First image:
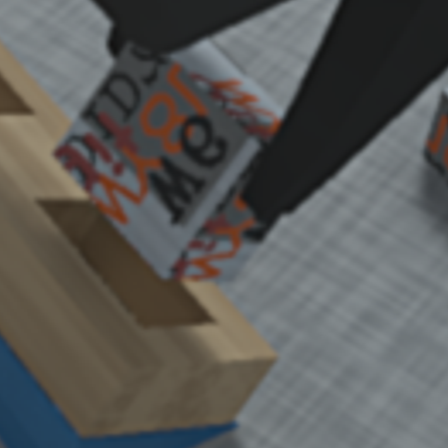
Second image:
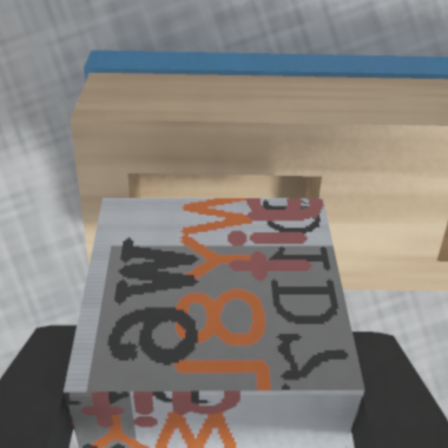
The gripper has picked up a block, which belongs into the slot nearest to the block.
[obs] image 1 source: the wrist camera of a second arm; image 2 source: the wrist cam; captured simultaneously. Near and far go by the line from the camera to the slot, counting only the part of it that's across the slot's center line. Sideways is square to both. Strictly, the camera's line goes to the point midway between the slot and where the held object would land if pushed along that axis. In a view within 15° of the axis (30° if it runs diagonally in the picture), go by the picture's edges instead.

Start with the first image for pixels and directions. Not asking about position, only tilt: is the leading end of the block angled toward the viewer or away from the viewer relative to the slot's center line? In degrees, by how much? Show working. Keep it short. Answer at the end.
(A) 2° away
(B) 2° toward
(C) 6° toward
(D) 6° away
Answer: If it were straight, the block would be seen about 63° from end-on
It's seen about 69° from end-on
Its tail end leans 69 - 63 = 6° away from the viewer, so its leading end points toward the viewer
So: C

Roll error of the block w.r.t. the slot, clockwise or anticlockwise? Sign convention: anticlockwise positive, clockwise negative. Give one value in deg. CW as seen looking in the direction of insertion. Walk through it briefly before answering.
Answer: Across its leading end, its midline runs from (85, 159) to (197, 282)
Matched to the slot, that would run from (85, 159) to (197, 282)
So it's rolled about 0°
So: 0

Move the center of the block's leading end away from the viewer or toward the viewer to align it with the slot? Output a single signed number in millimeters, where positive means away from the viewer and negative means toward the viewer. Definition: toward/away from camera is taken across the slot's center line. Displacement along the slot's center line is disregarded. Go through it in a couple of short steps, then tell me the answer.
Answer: The first image: leading end at (139, 219), slot at (124, 260)
The second image: leading end at (212, 239), slot at (223, 218)
Let g be the gap along the axis, d the offset away from the first image's camera, and s the offset to the right in the first image
s ≈ -1.4 mm
In the first image it looks 5.7 mm out along the axis: 0.88 g + 0.47 d = 5.7
In the second image it looks -1.3 mm across the axis (right is positive): 0.53 d - 0.85 s = -1.3
Solving: g = 9.0 mm, d = -4.7 mm
So: 4.7

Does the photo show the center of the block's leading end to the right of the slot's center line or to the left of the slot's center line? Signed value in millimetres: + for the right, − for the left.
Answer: -1.4

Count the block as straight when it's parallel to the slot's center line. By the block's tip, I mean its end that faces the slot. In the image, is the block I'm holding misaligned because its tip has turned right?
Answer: No

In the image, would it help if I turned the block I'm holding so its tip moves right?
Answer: Yes

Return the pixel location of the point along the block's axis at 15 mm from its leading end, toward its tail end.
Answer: (202, 132)

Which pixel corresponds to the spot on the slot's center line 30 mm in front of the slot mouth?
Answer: (236, 90)

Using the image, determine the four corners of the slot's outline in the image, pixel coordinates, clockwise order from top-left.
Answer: (33, 199), (109, 197), (218, 323), (141, 328)

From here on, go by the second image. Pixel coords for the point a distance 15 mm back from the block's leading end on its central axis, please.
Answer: (213, 357)

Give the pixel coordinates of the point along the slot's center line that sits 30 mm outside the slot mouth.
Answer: (224, 436)

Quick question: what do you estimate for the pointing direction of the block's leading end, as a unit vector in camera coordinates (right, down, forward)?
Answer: [-0.02, -0.59, 0.81]

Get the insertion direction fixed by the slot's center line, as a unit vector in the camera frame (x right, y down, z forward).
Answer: [0.00, -0.50, 0.86]

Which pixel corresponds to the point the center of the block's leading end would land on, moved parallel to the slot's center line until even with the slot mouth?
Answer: (213, 191)

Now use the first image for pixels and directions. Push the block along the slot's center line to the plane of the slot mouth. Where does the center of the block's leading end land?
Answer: (107, 269)
